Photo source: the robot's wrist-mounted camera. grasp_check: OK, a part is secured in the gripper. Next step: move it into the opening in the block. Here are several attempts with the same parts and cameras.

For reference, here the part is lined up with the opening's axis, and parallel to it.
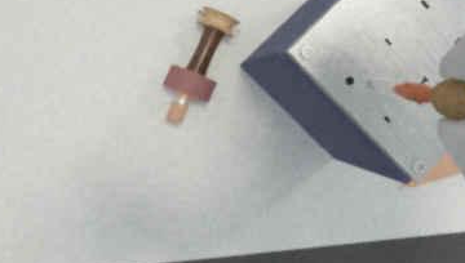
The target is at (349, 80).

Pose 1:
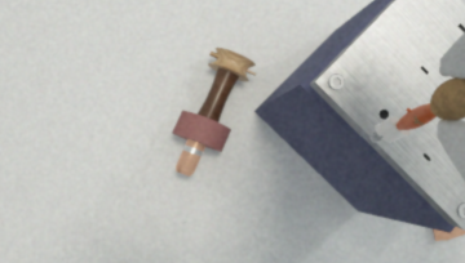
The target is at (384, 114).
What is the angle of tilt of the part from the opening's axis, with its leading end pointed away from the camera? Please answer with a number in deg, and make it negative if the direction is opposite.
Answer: 1

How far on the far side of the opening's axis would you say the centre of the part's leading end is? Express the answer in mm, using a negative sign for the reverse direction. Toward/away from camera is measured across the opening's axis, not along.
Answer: -4.5

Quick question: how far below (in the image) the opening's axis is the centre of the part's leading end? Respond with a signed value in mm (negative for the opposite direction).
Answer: 9.1

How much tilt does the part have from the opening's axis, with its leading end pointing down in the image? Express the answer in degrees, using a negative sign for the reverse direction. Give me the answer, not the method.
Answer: 9
